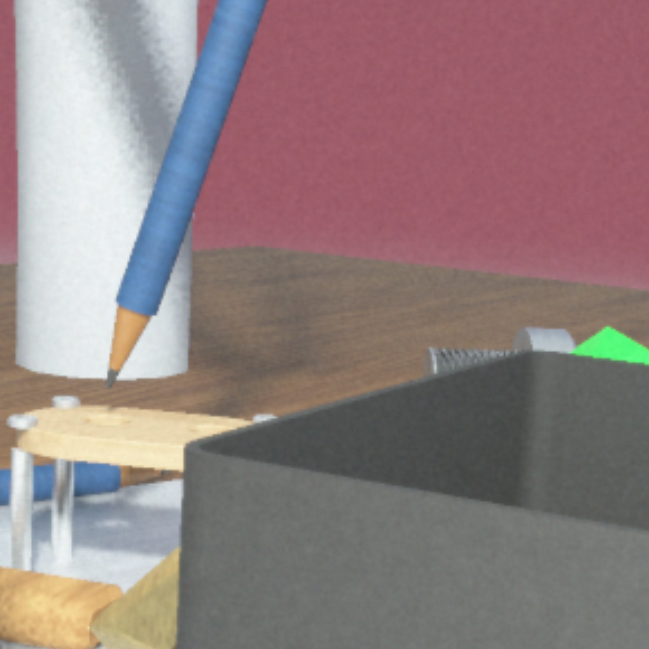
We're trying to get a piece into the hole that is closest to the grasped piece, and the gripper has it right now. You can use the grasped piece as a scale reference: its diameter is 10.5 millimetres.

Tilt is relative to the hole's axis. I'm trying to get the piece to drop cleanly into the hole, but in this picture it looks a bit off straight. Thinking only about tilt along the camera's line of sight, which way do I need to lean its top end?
Away from the camera
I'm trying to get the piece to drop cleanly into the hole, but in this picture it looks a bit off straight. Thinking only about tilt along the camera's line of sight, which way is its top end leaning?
Toward the camera
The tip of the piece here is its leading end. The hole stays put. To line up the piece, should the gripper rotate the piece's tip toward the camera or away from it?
Rotate the tip 6° toward the camera.
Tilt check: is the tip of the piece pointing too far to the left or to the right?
left
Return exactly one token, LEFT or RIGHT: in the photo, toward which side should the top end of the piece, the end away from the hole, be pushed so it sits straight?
LEFT
